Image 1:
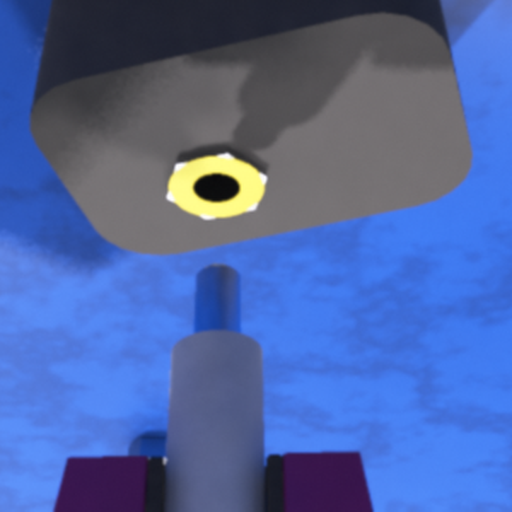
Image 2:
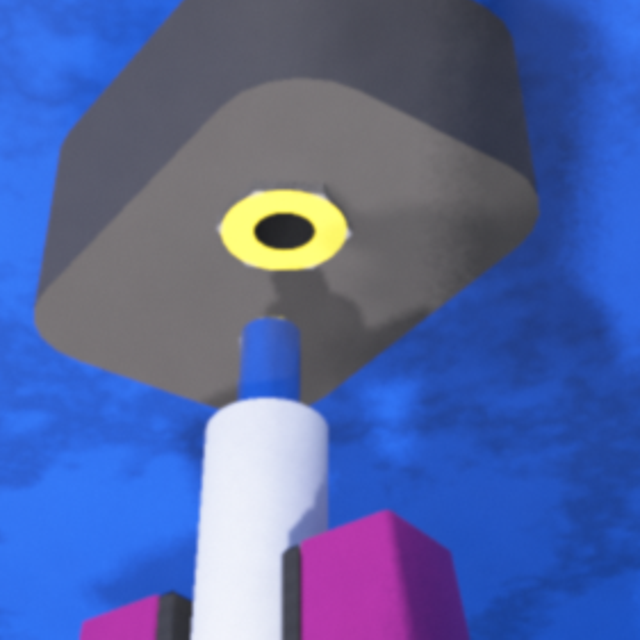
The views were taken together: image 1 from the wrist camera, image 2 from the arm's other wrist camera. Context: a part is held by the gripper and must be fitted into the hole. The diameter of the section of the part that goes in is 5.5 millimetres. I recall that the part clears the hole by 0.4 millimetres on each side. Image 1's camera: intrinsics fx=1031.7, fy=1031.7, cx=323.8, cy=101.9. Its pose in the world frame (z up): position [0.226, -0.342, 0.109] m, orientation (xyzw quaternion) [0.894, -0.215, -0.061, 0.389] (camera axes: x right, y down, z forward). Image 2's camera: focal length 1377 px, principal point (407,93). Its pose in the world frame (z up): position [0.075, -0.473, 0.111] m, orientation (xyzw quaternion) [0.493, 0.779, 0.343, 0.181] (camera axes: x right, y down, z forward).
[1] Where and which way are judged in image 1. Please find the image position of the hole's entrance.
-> (216,187)
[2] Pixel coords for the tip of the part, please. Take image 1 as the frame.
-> (218,272)
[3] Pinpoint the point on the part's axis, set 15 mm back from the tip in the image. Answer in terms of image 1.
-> (216,385)
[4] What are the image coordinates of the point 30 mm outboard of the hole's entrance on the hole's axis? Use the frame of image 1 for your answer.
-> (213,401)
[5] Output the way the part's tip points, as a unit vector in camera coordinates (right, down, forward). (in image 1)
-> [-0.06, -0.74, 0.67]
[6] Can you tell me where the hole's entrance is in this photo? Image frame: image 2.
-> (284,231)
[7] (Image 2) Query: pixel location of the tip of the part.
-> (271,328)
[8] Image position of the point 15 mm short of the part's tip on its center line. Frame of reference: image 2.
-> (266,474)
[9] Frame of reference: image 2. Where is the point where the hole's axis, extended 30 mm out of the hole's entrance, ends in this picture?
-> (282,512)
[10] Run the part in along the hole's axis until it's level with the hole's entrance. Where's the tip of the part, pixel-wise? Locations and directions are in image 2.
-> (273,225)
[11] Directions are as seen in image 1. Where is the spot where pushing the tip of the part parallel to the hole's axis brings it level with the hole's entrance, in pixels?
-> (219,194)
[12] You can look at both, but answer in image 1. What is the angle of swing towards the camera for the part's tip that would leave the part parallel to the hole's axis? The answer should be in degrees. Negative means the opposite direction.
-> -1
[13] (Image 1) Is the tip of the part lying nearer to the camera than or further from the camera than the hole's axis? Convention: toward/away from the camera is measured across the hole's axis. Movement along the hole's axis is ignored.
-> further
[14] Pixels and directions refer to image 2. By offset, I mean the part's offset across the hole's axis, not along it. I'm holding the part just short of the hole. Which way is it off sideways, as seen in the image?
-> Left.
